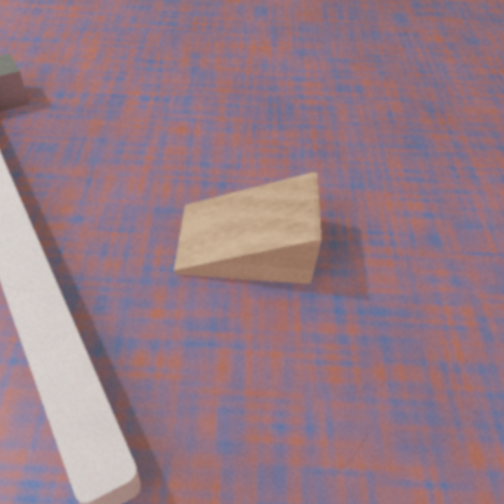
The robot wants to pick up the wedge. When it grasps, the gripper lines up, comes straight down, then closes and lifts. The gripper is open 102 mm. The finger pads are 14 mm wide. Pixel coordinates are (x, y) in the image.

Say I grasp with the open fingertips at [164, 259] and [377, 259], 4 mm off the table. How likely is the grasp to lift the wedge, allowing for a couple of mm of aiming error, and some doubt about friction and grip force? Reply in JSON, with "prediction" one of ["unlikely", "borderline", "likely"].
{"prediction": "borderline"}
